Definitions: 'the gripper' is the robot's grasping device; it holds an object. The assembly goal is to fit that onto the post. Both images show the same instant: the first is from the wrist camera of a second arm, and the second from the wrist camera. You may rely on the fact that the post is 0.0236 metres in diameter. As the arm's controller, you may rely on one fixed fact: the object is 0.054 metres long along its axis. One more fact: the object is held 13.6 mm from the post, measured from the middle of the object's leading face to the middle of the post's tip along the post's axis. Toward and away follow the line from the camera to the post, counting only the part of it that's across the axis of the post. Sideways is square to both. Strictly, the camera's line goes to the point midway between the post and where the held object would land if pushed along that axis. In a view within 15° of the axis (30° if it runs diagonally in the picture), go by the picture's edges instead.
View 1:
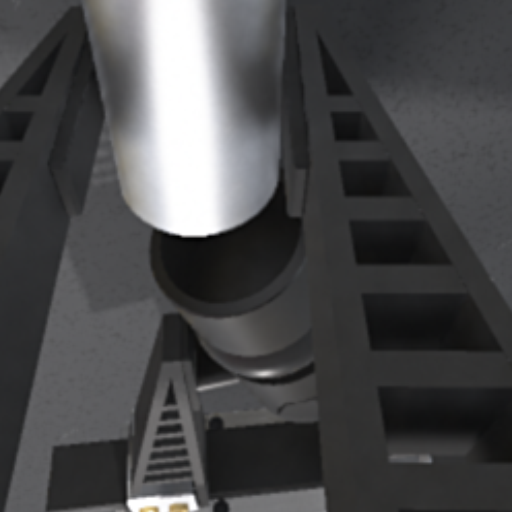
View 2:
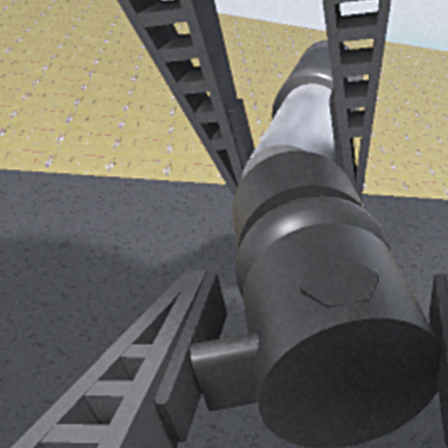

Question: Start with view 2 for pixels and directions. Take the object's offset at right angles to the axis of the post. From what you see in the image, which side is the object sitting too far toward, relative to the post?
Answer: The right

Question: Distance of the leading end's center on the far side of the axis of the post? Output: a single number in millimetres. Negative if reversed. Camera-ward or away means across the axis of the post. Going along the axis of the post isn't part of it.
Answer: -2.8

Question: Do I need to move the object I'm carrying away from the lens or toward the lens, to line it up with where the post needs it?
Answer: I need to move it away from the lens.

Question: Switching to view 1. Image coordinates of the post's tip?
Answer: (199, 168)

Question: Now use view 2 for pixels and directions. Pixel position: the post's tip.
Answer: (287, 192)

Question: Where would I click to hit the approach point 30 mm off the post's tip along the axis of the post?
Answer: (265, 253)

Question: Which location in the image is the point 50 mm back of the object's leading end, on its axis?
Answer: (349, 372)

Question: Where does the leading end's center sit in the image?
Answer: (295, 211)

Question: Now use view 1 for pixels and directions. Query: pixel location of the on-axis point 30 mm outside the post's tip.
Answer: (208, 281)

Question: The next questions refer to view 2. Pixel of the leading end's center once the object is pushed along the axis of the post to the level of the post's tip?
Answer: (303, 187)

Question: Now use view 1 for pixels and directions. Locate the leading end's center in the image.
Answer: (228, 230)

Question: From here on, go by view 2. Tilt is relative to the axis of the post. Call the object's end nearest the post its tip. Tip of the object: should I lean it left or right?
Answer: Right.

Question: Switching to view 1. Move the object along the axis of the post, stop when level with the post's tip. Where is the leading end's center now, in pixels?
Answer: (226, 173)

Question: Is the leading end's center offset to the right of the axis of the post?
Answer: yes

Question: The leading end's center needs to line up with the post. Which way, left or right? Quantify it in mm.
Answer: left, 4.0 mm
